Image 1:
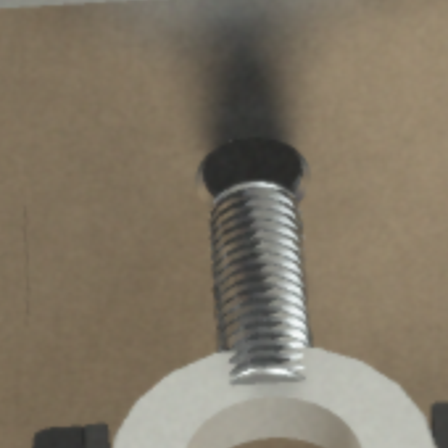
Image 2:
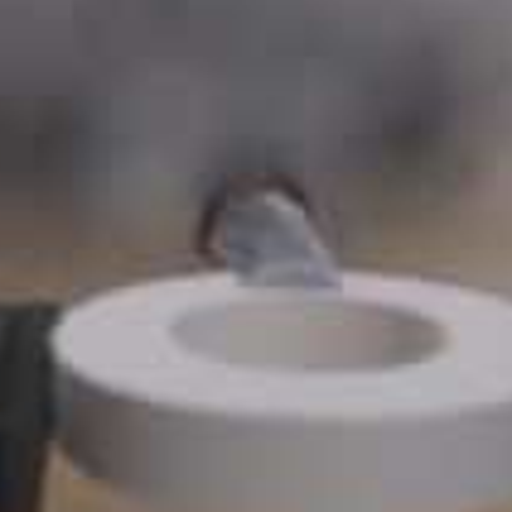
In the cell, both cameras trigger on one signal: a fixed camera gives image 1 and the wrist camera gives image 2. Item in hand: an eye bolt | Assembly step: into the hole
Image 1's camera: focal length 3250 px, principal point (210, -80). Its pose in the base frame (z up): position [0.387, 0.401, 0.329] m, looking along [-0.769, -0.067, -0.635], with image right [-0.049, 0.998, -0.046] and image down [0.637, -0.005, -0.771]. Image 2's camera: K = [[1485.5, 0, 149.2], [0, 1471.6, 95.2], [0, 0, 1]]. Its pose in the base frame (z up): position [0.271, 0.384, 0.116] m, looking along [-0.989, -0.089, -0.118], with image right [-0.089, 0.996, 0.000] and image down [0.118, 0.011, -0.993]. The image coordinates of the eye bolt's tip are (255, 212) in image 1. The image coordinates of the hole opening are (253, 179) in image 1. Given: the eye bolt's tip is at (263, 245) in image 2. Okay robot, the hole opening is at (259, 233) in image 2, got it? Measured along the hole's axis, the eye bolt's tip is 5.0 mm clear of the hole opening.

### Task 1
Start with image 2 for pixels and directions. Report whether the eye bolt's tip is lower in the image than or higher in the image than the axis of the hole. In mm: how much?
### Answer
0.0 mm
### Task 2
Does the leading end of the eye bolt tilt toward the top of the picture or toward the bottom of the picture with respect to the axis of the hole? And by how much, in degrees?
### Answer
0 degrees
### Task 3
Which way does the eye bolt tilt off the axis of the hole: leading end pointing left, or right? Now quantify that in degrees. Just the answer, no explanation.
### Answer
0 degrees
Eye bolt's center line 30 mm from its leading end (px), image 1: (270, 427)
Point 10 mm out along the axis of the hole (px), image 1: (258, 246)
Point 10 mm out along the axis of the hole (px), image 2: (268, 258)
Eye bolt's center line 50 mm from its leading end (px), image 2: (332, 449)
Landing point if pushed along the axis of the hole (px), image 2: (258, 233)
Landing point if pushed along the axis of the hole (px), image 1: (252, 179)
